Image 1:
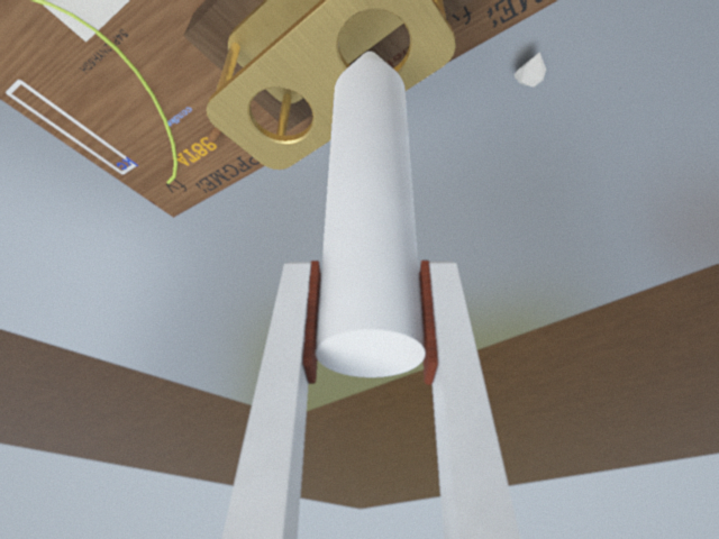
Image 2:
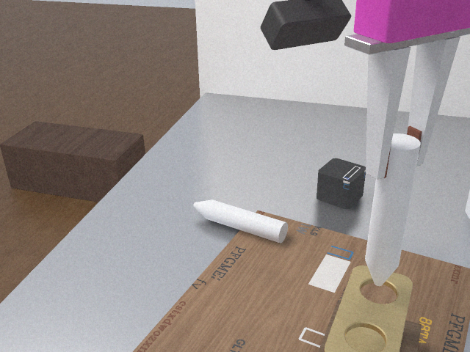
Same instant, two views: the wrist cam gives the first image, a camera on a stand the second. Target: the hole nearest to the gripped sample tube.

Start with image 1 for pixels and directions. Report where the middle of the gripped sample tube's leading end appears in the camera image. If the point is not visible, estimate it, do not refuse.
[369, 59]

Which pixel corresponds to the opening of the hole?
[374, 47]

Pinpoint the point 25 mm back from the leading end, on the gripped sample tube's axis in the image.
[369, 99]

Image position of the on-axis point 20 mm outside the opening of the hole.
[374, 77]

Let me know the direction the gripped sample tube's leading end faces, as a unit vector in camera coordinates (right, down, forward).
[0.01, -0.81, 0.58]

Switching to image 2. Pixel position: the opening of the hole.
[378, 290]

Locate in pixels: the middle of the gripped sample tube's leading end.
[378, 283]

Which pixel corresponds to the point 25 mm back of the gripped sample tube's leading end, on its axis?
[382, 257]

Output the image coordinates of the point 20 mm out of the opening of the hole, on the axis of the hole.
[382, 270]

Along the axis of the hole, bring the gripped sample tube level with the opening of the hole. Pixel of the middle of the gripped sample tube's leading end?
[377, 291]

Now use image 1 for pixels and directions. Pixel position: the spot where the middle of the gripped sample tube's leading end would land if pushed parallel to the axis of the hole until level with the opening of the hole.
[369, 47]

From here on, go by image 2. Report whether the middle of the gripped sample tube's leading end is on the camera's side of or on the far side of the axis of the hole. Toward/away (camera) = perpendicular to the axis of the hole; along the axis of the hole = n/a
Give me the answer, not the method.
Camera's side

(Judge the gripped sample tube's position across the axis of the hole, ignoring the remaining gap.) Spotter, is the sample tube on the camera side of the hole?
Yes
